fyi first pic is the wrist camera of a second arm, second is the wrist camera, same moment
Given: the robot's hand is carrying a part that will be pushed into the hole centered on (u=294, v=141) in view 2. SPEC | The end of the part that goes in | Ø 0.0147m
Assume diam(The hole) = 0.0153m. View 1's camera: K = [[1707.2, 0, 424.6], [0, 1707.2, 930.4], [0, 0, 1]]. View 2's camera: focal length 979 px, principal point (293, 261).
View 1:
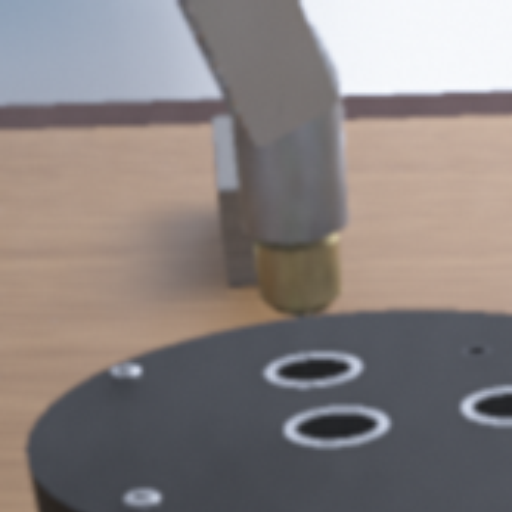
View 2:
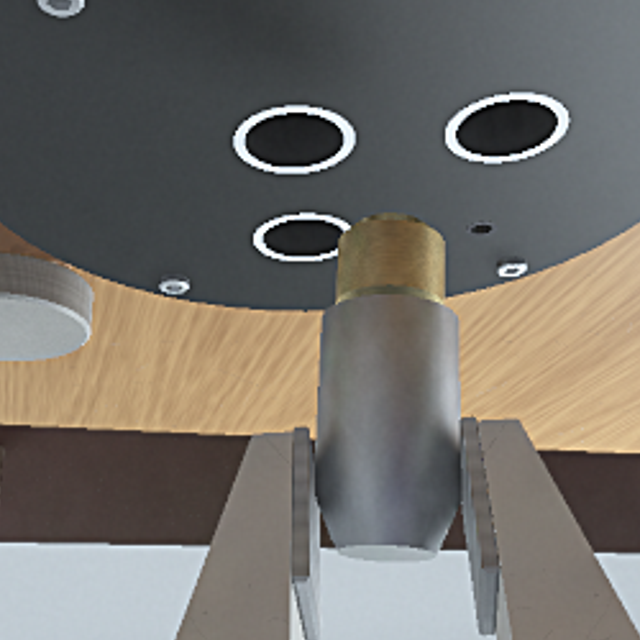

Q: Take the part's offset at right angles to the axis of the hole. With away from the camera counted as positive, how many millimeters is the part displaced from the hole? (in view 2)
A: -2.7 mm
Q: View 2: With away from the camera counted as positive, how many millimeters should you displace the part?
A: 2.7 mm
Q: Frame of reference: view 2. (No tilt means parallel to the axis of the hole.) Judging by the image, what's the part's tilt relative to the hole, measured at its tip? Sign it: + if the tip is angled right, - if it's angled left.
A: 5°
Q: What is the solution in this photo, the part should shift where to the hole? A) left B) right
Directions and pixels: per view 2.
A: A
